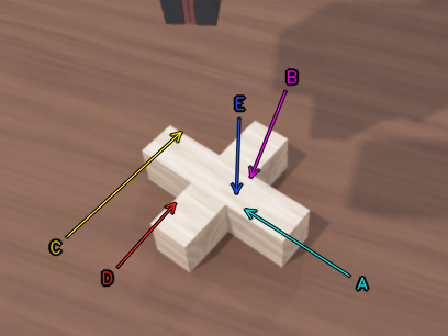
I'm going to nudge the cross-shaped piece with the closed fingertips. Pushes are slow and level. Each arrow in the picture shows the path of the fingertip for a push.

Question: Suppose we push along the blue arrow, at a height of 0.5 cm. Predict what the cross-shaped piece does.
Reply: It slides, and turns clockwise by about 25° (seen from above).
